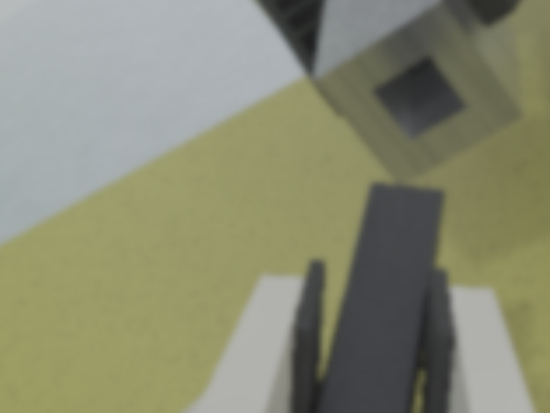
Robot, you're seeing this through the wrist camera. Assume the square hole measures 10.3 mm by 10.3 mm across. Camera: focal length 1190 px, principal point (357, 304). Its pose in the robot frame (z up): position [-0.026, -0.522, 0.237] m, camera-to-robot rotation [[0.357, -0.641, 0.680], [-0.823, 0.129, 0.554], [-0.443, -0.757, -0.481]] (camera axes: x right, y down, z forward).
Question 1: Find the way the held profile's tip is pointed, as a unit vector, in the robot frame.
[0.97, 0.24, 0.03]
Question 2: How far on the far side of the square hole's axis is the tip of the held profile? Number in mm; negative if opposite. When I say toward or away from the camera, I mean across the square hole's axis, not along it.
+4
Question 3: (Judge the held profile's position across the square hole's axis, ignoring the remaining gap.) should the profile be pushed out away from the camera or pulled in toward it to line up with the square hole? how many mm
pulled in toward the camera, 4 mm
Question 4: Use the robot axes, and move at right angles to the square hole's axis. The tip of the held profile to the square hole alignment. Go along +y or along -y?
-y
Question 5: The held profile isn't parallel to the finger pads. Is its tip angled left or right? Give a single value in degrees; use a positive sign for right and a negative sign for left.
+5
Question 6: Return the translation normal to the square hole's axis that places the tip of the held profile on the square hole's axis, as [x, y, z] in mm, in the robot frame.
[0.8, -3.1, 2.8]
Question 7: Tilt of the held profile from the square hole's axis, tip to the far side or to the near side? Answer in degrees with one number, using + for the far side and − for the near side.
+1
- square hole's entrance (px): (419, 99)
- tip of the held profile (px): (405, 217)
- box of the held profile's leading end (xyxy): [366, 181, 445, 251]
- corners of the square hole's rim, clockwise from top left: (370, 90), (429, 54), (468, 107), (410, 141)
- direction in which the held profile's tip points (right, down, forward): [0.14, -0.61, 0.78]
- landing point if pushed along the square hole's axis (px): (408, 122)
